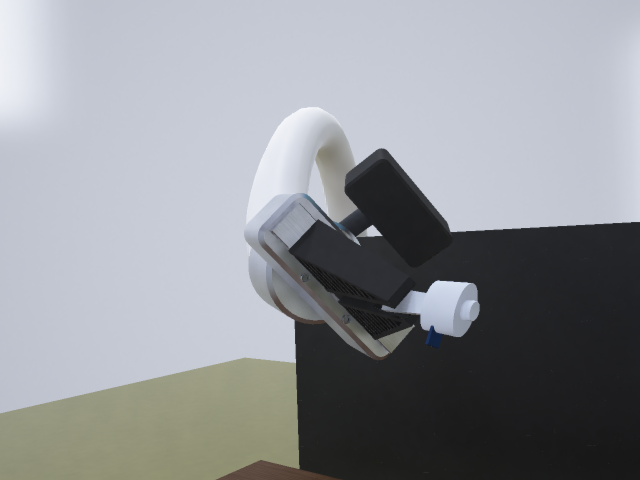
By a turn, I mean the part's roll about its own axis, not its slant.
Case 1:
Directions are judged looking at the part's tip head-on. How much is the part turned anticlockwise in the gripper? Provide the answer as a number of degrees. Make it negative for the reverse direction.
+23
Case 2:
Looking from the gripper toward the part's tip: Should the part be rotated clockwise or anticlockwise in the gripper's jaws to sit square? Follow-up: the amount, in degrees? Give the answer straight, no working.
anticlockwise, 23 deg
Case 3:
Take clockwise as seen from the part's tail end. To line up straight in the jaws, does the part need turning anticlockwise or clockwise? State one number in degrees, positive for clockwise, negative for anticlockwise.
-23
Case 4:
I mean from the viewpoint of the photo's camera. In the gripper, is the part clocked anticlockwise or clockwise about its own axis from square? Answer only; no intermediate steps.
anticlockwise
